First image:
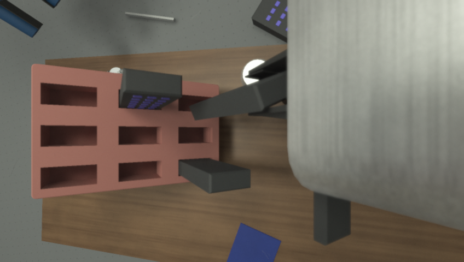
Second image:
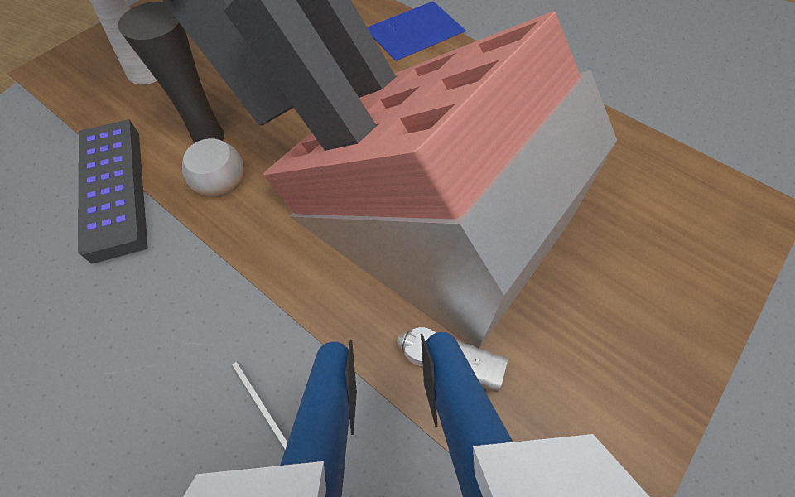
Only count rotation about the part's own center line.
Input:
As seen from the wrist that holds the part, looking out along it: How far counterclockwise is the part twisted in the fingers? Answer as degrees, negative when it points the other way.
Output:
24
